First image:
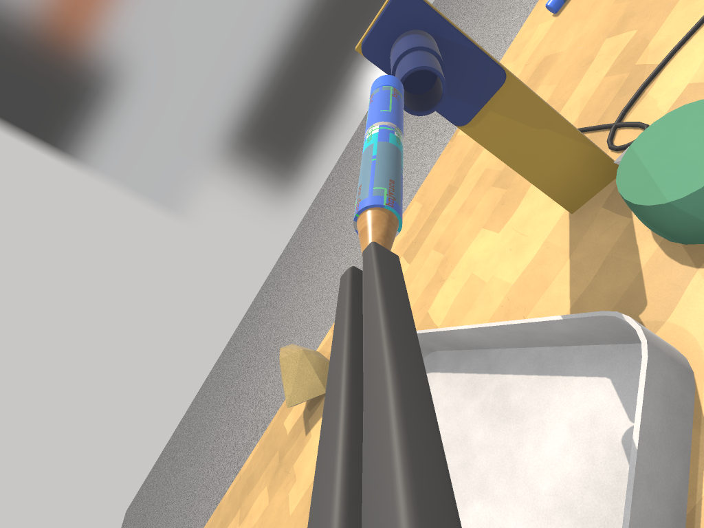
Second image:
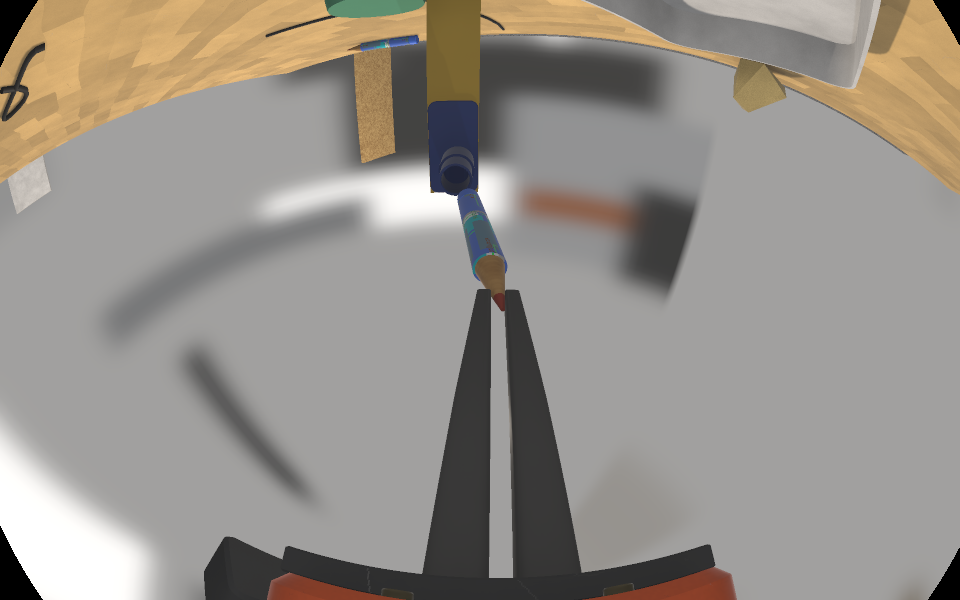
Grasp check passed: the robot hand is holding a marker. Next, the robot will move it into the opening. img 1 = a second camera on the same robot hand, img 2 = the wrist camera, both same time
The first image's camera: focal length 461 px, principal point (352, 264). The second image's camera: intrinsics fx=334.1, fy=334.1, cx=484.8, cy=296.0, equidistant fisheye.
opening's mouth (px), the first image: (421, 91)
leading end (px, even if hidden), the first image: (387, 90)
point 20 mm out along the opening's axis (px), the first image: (425, 107)
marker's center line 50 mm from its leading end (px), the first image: (383, 142)
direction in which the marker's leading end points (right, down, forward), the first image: [0.09, -0.69, 0.71]
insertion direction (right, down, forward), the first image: [0.04, -0.63, 0.77]
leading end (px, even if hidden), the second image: (468, 198)
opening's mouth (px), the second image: (455, 179)
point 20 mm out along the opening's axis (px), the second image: (454, 187)
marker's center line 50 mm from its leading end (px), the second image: (476, 224)
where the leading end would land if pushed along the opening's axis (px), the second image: (468, 198)
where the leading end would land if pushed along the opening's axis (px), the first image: (387, 89)

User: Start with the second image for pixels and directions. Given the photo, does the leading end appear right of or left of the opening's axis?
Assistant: right

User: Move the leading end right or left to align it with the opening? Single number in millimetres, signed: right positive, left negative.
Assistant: -9.8

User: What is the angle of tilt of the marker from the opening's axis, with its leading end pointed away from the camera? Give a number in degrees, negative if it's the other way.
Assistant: 1

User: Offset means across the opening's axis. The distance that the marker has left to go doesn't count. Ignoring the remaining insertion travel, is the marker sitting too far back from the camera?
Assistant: Yes.

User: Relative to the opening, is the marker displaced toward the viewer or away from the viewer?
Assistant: Away from the viewer

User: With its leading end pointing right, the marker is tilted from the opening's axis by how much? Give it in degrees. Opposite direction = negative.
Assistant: -5

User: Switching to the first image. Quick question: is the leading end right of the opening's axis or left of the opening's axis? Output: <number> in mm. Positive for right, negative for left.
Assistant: -16.3

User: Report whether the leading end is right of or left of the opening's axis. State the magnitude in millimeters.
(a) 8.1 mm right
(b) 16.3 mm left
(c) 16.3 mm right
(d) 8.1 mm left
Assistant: b
